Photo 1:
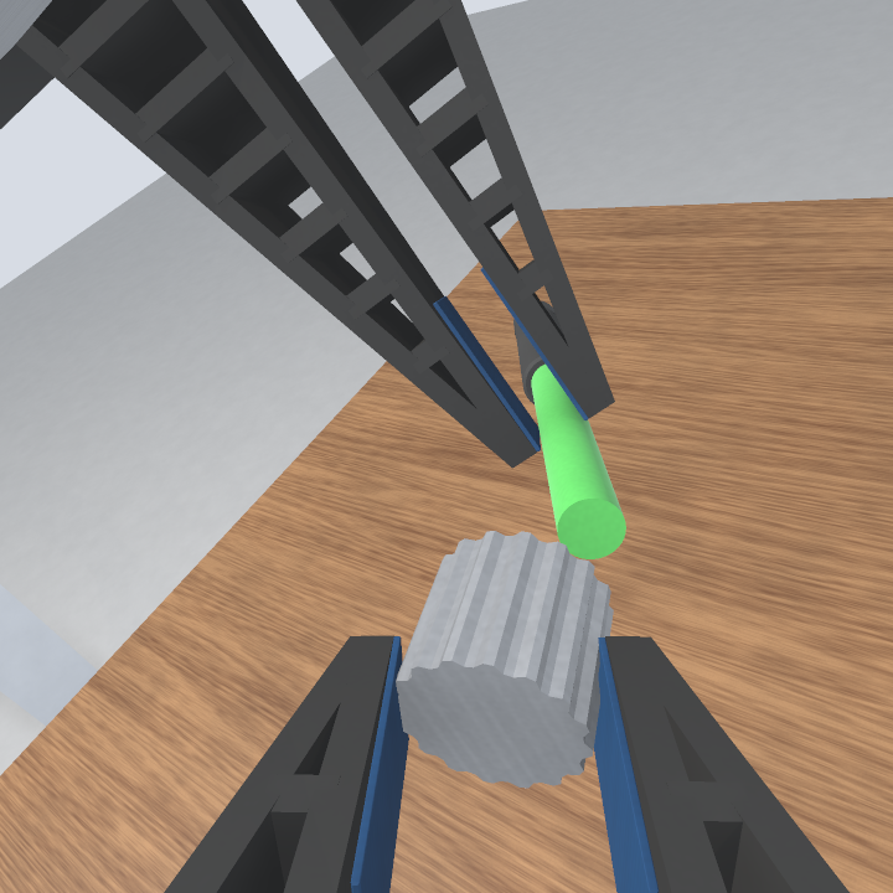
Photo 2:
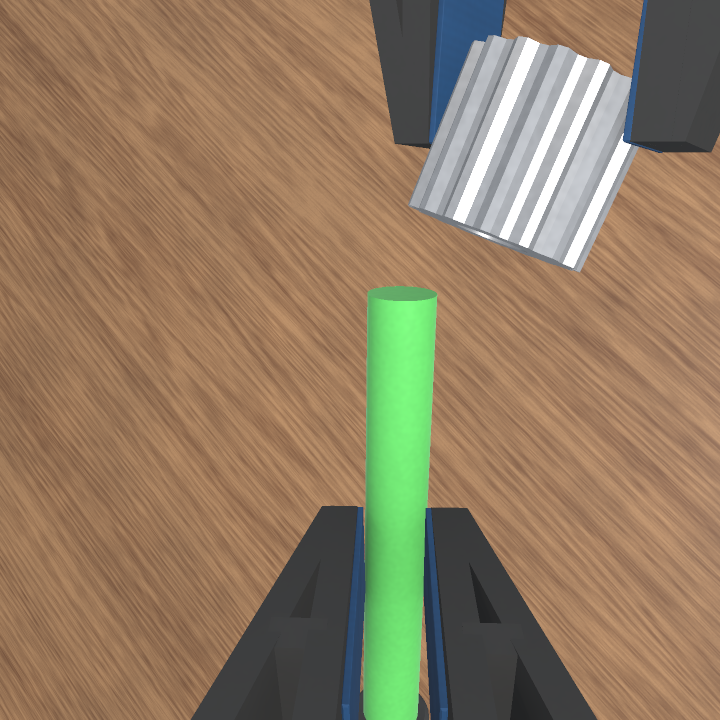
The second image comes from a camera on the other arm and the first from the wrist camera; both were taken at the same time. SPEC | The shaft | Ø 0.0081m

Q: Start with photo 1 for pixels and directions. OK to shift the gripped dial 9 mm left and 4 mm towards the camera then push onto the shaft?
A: Not yet. That move goes the wrong way. Tilt the gripped dial's back end 16° right and 15° towards the camera, pivoting on its leading end. Shift the gripped dial 9 mm right and 4 mm towards the camera. Then push it straight on.
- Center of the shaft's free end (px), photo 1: (591, 529)
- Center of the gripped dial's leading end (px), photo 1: (523, 595)
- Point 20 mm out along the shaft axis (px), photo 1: (617, 625)
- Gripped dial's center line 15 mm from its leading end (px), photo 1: (493, 707)
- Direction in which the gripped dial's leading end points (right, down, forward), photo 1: [0.28, -0.60, 0.75]
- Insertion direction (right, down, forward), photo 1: [0.07, -0.35, 0.93]
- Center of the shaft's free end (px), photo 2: (402, 293)
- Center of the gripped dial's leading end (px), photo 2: (491, 238)
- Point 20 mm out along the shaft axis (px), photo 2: (407, 108)
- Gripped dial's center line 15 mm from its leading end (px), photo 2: (549, 104)
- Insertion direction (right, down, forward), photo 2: [0.00, 0.95, 0.32]
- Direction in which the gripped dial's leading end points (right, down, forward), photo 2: [-0.36, 0.91, 0.22]
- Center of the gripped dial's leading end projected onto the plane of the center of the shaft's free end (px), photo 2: (487, 295)
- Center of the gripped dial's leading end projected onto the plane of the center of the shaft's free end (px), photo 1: (521, 567)
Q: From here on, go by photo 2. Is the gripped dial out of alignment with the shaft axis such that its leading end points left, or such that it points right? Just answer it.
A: Left
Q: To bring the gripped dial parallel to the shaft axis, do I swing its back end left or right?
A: Left
